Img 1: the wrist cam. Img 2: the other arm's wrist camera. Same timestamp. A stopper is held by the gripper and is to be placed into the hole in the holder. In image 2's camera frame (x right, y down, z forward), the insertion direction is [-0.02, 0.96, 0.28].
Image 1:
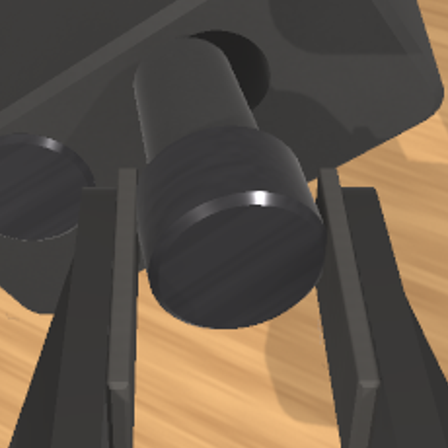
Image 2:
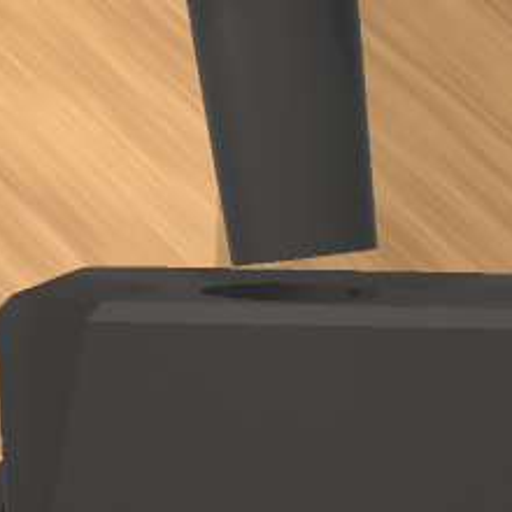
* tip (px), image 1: [182, 80]
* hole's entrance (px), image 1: [215, 78]
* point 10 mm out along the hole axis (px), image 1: [217, 120]
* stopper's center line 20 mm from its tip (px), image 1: [210, 169]
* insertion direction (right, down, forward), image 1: [-0.02, -0.68, 0.73]
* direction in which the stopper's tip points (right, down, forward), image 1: [-0.18, -0.67, 0.72]
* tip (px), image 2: [304, 257]
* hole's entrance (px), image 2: [281, 291]
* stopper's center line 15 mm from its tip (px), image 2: [283, 89]
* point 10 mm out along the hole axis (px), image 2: [280, 184]
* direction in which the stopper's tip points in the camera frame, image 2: [0.12, 0.97, 0.19]
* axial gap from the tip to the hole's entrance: 4 mm
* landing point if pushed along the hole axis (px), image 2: [304, 296]
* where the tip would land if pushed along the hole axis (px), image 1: [182, 65]

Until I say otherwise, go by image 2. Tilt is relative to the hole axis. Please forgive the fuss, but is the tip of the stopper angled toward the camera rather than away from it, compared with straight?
Yes

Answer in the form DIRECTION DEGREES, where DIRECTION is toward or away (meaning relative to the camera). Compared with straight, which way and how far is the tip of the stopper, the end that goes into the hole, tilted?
toward 6

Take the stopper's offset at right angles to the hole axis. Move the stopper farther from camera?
Yes

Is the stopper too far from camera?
No

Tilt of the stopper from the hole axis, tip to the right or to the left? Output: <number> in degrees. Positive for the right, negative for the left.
+7

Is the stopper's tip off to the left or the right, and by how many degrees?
The right, 7°
